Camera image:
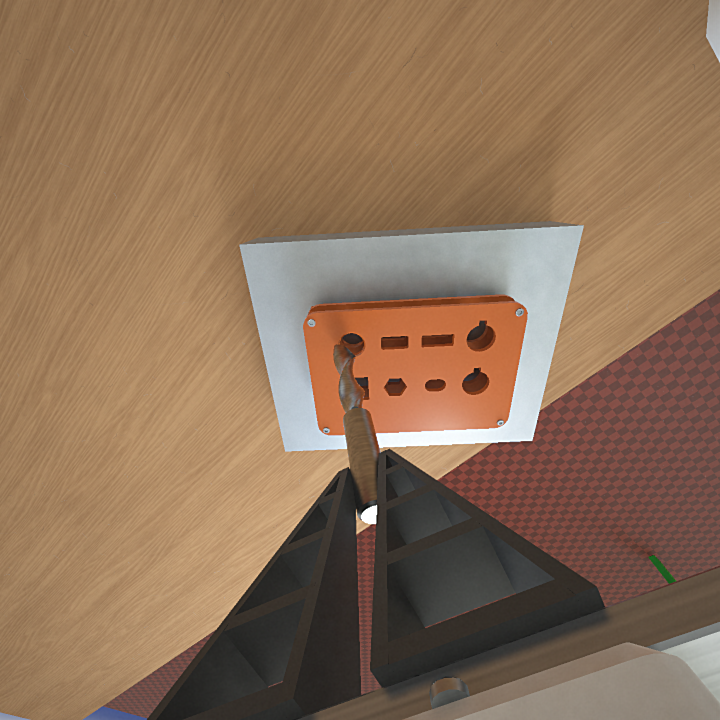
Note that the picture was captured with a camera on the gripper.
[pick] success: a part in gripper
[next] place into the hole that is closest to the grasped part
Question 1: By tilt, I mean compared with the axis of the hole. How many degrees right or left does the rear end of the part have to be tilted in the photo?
10° left.

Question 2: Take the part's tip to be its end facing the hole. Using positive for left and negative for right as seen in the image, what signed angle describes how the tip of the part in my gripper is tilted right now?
10°

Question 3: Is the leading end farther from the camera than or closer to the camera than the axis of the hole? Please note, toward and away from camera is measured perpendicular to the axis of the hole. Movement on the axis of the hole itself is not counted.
Farther

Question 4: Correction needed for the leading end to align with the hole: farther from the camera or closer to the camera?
Closer

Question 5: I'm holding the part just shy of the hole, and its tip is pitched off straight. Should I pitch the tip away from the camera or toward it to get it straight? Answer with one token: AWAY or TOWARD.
AWAY

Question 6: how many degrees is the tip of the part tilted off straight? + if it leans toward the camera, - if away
+5°

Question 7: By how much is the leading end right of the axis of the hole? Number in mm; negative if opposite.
-4.8
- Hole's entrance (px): [351, 345]
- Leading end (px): [343, 350]
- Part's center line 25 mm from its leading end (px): [348, 375]
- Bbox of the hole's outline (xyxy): [339, 333, 364, 356]
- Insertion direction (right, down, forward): [-0.01, -0.46, 0.89]
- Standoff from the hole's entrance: 3.2 mm
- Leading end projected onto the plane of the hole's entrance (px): [343, 348]
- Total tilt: 11 degrees
